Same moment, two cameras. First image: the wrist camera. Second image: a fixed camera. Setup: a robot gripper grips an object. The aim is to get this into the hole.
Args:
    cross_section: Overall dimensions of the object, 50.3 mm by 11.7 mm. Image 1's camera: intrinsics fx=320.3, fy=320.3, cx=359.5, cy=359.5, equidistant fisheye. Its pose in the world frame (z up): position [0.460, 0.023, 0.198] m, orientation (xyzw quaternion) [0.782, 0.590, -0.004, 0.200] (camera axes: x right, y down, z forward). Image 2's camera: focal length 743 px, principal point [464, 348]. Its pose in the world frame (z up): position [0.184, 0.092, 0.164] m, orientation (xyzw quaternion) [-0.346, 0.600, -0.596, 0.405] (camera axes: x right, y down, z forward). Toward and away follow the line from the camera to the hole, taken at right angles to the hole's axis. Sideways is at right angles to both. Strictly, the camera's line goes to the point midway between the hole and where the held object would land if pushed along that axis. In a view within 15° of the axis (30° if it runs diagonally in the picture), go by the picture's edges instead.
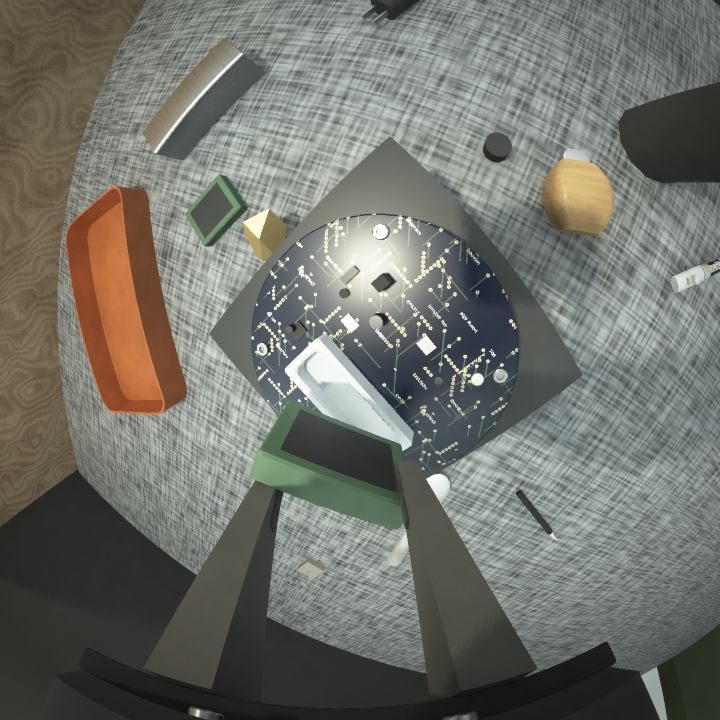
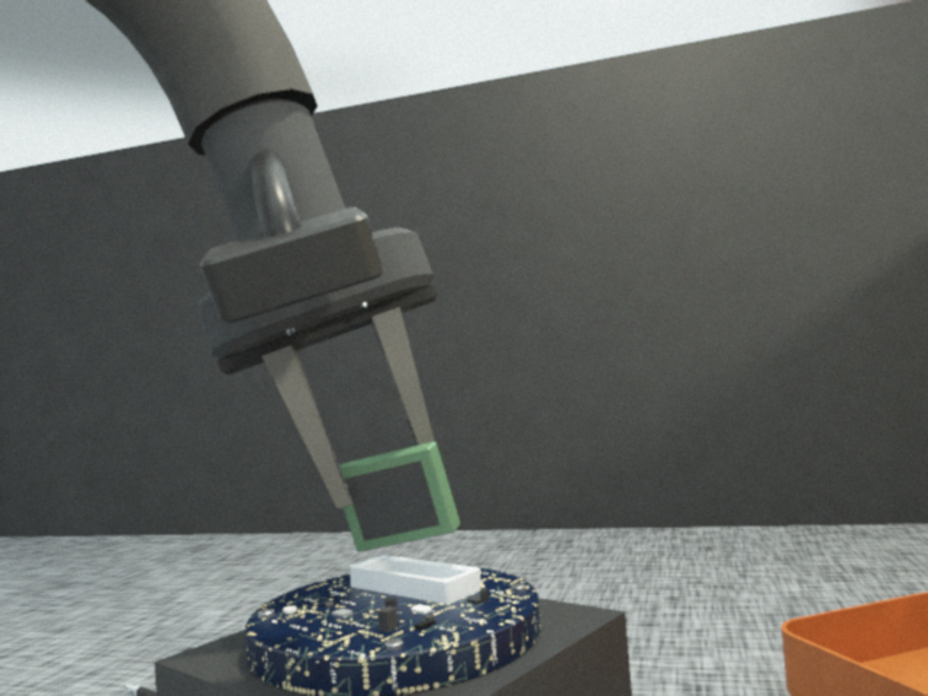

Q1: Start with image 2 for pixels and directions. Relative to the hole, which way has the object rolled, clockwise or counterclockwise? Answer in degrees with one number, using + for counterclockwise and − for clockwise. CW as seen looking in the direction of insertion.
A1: 24
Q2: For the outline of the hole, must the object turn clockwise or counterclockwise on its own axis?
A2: clockwise
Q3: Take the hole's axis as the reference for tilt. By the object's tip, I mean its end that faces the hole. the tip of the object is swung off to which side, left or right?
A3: right
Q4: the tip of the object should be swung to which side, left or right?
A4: left
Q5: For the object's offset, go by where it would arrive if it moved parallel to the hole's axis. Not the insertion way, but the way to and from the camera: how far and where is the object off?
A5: 6.1 mm too far from the camera
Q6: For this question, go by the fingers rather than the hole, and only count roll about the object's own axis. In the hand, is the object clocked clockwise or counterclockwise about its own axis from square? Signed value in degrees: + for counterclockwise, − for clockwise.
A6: -25
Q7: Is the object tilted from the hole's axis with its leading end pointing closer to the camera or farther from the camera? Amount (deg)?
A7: 5 deg farther
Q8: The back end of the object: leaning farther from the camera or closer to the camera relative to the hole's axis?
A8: closer
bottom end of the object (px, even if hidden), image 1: [341, 433]
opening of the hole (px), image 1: [347, 407]
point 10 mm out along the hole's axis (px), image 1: [340, 418]
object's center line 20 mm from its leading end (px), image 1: [337, 459]
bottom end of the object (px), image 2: [408, 538]
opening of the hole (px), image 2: [412, 567]
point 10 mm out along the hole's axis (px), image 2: [411, 545]
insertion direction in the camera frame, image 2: [0.07, 1.00, -0.04]
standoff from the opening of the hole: 12.0 mm
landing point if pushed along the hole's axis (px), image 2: [410, 564]
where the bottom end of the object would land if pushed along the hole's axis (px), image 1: [349, 420]
